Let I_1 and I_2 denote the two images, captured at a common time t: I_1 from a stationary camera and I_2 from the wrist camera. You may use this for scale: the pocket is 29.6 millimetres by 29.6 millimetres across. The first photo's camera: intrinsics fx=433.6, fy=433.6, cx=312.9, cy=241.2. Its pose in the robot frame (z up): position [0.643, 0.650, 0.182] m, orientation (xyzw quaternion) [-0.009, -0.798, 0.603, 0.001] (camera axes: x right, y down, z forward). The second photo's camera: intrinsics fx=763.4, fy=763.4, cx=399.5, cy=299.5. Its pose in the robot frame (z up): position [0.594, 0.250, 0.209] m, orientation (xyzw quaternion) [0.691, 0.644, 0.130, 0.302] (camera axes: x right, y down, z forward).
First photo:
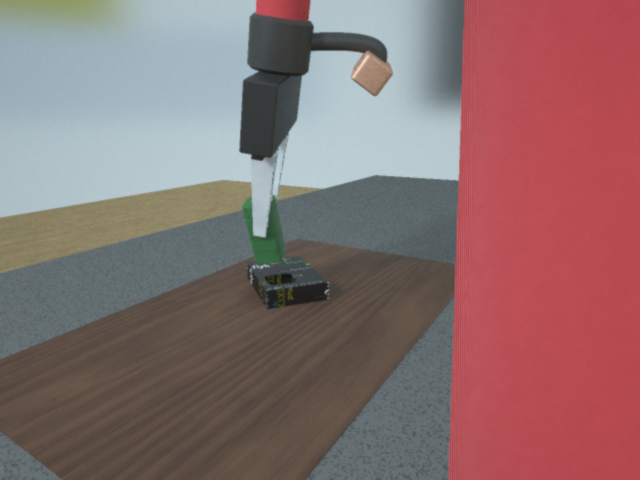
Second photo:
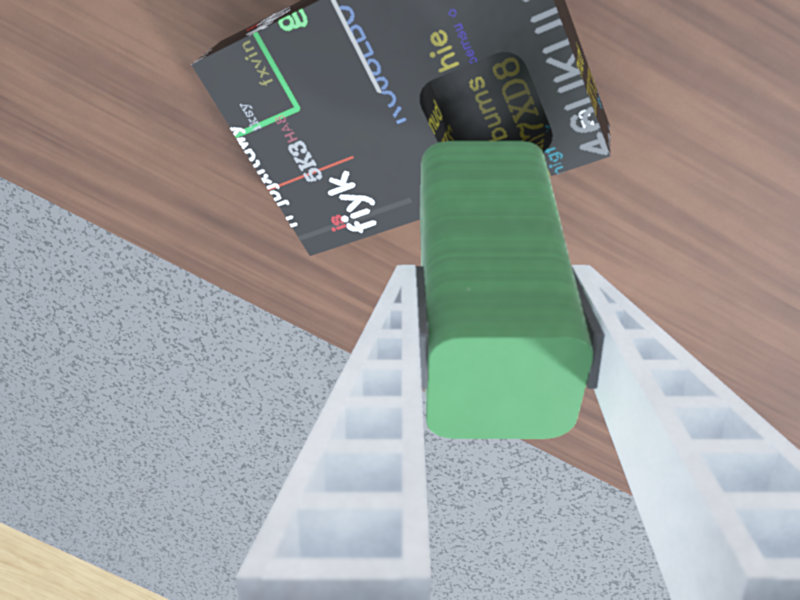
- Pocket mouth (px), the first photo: (280, 278)
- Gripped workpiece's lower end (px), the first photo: (271, 256)
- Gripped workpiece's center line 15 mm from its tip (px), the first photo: (268, 243)
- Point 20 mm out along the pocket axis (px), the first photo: (279, 260)
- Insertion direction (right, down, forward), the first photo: [0.01, 0.96, 0.27]
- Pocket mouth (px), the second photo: (485, 118)
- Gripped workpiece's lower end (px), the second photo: (480, 192)
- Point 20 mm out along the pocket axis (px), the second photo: (475, 151)
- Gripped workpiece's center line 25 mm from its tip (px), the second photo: (488, 260)
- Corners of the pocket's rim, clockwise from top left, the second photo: (411, 88), (517, 44), (559, 148), (457, 183)
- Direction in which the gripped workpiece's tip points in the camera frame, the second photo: [0.00, -0.69, 0.73]
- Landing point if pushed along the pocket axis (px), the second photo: (492, 148)
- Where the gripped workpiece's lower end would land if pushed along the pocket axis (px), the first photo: (272, 279)

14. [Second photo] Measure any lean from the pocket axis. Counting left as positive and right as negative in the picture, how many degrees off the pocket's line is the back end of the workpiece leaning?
-13°

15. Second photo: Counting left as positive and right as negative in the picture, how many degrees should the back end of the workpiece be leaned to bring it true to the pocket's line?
13°

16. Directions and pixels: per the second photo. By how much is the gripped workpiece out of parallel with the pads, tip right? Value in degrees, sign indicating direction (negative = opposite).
0

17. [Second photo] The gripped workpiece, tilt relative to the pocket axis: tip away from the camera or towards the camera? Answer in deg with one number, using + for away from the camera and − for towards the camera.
-4

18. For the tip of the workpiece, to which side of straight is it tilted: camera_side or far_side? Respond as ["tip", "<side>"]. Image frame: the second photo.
["tip", "camera_side"]

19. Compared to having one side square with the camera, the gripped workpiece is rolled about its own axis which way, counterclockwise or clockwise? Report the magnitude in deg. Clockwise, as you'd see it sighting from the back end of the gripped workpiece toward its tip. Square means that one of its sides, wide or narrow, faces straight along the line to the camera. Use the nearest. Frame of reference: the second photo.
10 degrees clockwise

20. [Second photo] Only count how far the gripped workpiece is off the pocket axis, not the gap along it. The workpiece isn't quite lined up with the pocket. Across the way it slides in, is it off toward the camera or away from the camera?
away

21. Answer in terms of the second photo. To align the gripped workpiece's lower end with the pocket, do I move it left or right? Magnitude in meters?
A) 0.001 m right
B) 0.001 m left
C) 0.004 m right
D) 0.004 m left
D

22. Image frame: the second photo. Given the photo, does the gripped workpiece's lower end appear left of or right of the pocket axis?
Right

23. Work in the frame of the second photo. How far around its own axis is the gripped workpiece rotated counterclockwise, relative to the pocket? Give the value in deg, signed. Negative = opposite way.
-27

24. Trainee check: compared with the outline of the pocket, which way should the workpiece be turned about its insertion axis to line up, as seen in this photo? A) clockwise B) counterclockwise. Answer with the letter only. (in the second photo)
B

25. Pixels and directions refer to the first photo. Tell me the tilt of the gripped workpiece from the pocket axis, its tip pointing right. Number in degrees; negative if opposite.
9

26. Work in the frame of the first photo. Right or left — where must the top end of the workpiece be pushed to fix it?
It must be pushed to the right.
